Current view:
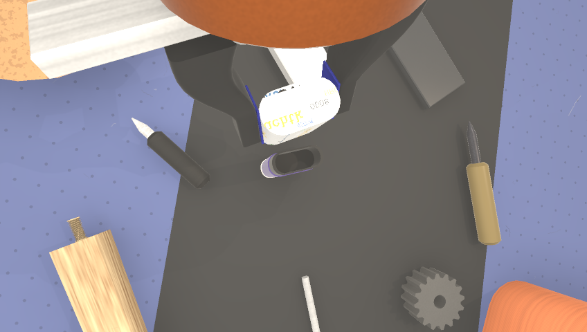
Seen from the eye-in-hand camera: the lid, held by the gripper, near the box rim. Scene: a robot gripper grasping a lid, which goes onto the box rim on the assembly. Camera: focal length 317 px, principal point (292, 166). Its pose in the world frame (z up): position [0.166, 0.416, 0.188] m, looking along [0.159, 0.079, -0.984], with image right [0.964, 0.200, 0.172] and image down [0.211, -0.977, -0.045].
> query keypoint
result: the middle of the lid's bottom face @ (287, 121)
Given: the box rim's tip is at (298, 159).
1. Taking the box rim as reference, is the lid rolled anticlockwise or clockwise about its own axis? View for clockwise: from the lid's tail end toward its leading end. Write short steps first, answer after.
Across its leading end, its midline runs from (280, 104) to (293, 138)
Matched to the box rim, that would run from (283, 104) to (291, 139)
So it's rolled about 8° anticlockwise
=> anticlockwise
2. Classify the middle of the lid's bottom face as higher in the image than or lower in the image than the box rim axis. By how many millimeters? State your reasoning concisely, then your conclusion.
Leading end at (287, 121), box rim at (298, 159)
Gap along the axis ≈ 1.8 mm
Pushed straight on, it lands at (286, 122)
Its miss has a component of 37.0 px toward the top of the picture
Scale that way ≈ 2.35 px/mm
Offset = 37.0 / 2.35 = 15.7 mm
=> 15.7 mm higher
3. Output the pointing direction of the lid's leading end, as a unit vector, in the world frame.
[0.00, 0.00, -1.00]
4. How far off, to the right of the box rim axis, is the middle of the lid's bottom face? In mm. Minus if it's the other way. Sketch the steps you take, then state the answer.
Leading end at (287, 121), box rim at (298, 159)
Gap along the axis ≈ 1.8 mm
Pushed straight on, it lands at (286, 122)
Its miss has a component of 11.9 px to the left
Scale that way ≈ 2.33 px/mm
Offset = 11.9 / 2.33 = 5.1 mm
=> -5.1
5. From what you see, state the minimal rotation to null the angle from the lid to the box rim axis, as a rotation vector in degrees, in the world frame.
[0, 0, 0]
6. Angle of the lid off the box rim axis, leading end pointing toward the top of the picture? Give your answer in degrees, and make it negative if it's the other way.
0
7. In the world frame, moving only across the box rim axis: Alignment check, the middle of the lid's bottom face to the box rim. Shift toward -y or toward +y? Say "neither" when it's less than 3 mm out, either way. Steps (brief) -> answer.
Move to the right ≈ 5.1 mm, along [0.98, 0.20, 0.00]
Move toward the bottom of the picture ≈ 15.8 mm, along [0.20, -0.98, 0.00]
y: 5.1 × 0.2 + 15.8 × -0.98 = -14.5 mm
=> -y
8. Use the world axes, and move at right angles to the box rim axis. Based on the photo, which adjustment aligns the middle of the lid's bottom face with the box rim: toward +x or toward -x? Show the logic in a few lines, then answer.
Move to the right ≈ 5.1 mm, along [0.98, 0.20, 0.00]
Move toward the bottom of the picture ≈ 15.8 mm, along [0.20, -0.98, 0.00]
x: 5.1 × 0.98 + 15.8 × 0.2 = 8.2 mm
=> +x
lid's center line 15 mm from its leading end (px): (293, 114)
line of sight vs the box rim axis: 12°
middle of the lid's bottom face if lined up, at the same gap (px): (299, 159)
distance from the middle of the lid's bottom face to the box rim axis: 16.6 mm
